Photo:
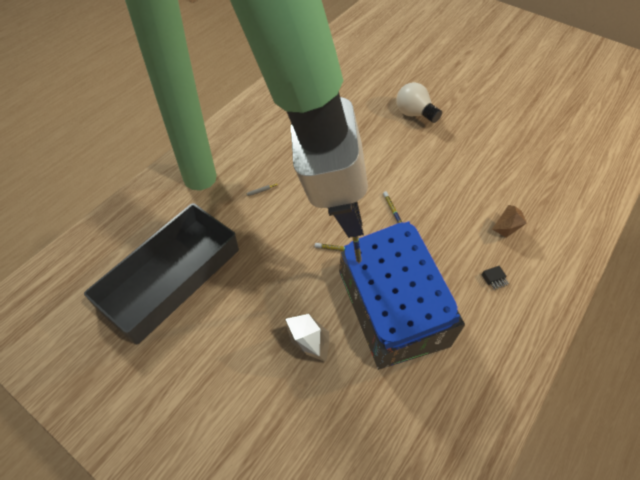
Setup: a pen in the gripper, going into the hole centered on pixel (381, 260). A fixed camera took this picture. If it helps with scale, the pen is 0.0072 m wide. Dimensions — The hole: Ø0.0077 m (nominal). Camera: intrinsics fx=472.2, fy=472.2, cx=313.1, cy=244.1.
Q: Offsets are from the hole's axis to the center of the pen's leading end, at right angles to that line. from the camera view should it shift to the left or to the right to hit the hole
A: to the right
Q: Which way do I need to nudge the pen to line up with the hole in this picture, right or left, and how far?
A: Right, 27.6 mm
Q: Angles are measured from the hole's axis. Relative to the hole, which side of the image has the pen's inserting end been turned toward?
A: Left
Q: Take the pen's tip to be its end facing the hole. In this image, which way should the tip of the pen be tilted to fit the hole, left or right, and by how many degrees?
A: Right, 3 degrees
